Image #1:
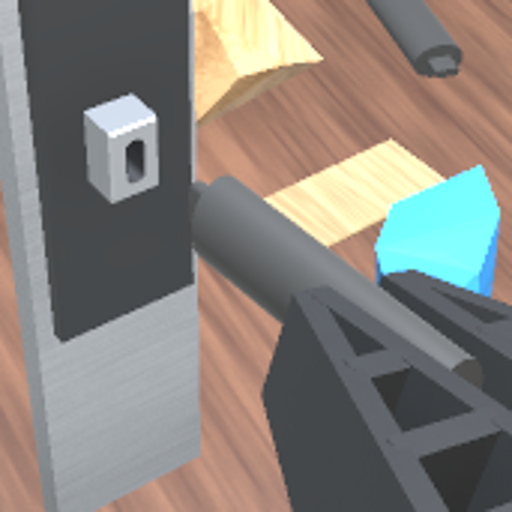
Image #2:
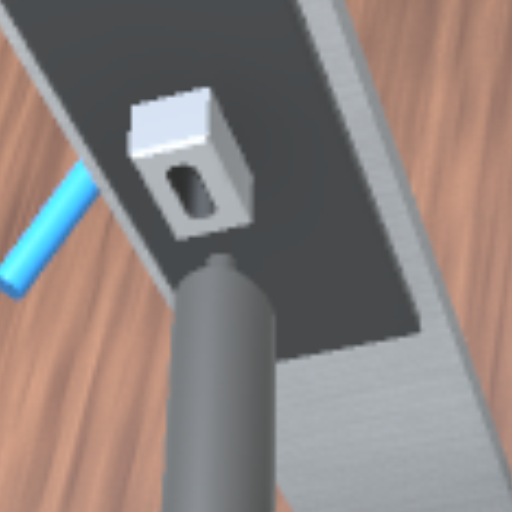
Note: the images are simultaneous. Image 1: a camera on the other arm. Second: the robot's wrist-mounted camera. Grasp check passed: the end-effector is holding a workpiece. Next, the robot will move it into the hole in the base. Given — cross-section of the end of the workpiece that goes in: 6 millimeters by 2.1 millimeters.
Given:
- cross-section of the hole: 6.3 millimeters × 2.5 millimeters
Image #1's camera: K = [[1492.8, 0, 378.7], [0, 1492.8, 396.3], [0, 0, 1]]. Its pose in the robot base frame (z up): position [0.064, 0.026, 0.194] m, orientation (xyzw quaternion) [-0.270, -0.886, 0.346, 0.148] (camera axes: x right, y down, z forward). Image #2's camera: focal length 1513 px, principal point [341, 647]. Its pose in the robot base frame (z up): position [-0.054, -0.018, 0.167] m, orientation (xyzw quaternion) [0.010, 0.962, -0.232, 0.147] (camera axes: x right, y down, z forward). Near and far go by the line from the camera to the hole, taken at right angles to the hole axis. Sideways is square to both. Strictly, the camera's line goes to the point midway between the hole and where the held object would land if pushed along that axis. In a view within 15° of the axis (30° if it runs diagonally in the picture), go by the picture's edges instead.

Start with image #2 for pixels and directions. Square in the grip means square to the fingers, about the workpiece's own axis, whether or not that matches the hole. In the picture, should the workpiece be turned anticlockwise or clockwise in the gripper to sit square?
clockwise
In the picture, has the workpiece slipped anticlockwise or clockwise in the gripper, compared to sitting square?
anticlockwise
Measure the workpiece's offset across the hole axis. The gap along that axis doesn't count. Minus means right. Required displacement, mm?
3 mm
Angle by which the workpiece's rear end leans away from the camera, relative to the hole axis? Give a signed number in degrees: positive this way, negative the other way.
-3.9
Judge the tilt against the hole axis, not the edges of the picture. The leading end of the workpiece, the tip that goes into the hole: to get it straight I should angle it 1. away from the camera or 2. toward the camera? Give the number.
2
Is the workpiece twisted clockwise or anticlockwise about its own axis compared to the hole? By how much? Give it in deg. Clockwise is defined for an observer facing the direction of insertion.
7.4 degrees clockwise
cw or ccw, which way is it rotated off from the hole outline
cw
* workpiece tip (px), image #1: [195, 200]
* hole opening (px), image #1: [135, 161]
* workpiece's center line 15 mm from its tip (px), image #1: [267, 257]
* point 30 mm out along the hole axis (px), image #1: [274, 290]
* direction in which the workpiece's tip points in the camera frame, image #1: [-0.65, -0.53, 0.54]
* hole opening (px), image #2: [191, 192]
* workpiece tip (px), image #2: [226, 277]
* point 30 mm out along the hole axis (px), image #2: [178, 475]
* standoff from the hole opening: 9 mm
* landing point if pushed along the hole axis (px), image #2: [229, 197]
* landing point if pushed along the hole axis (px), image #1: [155, 163]
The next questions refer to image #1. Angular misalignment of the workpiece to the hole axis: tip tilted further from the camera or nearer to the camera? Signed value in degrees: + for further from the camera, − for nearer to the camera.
2.2
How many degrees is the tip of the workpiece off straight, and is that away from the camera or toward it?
2.2°, away from the camera
